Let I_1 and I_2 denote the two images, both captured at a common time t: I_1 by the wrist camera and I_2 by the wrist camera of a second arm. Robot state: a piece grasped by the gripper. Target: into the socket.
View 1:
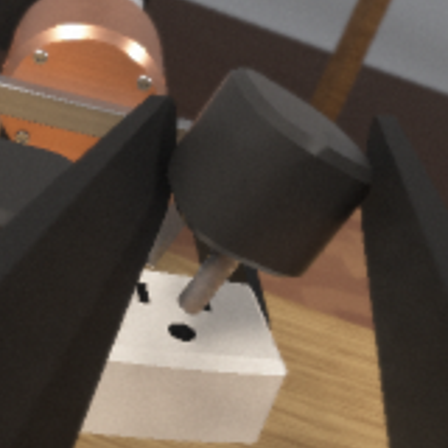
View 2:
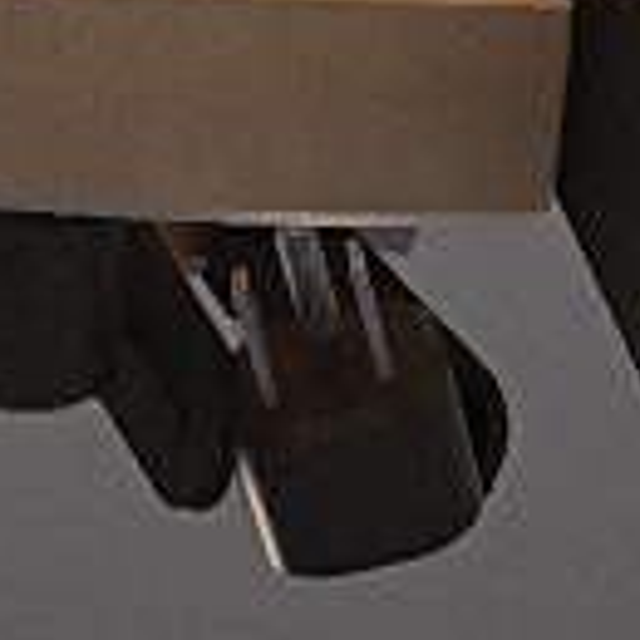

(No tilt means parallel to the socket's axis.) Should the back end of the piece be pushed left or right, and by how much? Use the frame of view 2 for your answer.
Left, 18°
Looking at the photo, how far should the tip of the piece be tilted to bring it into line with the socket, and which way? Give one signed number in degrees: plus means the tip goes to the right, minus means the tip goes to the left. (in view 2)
18°
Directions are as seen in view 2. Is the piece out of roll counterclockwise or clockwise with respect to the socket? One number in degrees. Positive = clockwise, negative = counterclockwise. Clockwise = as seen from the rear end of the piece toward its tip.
-3
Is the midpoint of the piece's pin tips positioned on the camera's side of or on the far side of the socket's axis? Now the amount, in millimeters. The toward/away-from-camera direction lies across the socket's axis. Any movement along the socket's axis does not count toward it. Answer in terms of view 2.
far side, 5 mm
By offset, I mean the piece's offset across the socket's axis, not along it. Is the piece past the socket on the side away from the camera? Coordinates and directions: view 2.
Yes
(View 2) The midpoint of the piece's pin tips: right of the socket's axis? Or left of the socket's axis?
left
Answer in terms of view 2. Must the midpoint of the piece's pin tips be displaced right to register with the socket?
yes
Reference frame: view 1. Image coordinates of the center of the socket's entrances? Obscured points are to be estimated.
(177, 312)
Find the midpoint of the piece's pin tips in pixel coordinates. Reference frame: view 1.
(181, 286)
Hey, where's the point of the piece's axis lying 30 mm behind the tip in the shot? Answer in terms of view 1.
(278, 158)
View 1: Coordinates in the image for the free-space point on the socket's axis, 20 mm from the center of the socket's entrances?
(203, 228)
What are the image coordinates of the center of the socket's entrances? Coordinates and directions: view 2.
(328, 178)
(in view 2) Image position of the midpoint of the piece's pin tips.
(293, 245)
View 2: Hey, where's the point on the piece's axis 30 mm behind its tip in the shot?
(355, 455)
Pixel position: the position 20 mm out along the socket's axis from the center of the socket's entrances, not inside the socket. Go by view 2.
(314, 345)
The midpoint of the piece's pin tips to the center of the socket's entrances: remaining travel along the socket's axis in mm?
10 mm
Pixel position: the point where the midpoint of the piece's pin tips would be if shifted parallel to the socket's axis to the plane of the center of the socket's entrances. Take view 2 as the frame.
(299, 161)
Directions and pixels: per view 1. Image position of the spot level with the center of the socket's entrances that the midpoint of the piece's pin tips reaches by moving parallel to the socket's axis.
(168, 328)
